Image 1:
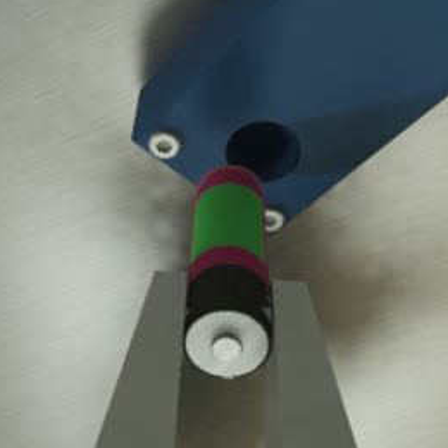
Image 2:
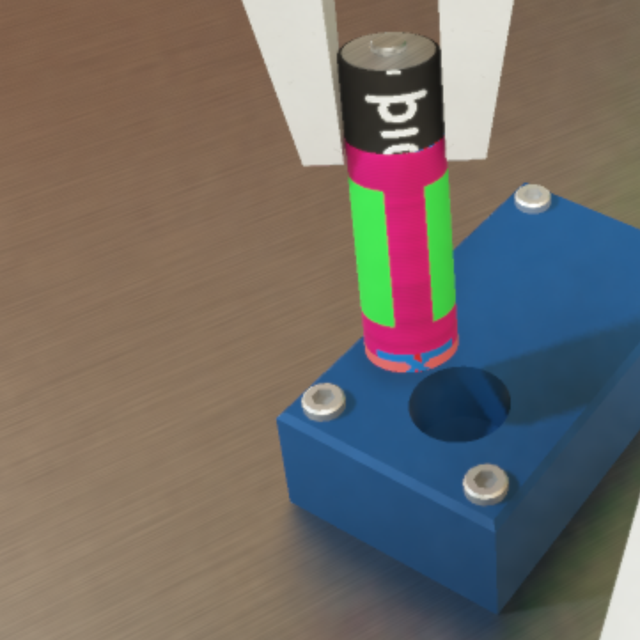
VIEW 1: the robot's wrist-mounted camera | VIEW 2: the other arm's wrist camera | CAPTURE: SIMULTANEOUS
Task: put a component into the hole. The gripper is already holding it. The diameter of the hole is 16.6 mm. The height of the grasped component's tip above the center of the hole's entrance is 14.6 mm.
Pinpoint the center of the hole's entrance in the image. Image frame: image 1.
[262, 152]

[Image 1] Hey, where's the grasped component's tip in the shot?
[230, 195]

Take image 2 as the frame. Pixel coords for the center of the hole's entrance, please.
[459, 403]

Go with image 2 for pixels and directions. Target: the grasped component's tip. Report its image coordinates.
[412, 346]

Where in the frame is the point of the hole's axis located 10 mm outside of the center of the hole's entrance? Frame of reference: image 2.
[458, 360]

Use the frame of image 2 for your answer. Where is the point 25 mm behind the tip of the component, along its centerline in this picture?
[401, 207]

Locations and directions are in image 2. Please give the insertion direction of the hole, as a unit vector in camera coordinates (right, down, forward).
[-0.05, 0.77, 0.63]

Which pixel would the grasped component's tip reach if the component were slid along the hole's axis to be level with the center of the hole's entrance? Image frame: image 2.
[416, 410]

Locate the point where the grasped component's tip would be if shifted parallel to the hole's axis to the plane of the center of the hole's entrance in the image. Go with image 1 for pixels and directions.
[230, 154]

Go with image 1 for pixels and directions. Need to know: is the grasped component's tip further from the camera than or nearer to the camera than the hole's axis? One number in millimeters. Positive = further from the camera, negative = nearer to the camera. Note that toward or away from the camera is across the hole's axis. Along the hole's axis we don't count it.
0

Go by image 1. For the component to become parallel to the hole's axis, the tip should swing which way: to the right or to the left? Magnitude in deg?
0°

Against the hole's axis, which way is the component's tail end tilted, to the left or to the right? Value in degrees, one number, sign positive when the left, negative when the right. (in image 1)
0

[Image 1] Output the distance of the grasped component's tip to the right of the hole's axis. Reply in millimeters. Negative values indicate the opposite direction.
-7

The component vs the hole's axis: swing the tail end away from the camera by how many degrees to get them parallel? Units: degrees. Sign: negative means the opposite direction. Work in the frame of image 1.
+10

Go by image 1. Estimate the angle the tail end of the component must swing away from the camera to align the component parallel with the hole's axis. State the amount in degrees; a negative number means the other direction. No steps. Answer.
+10
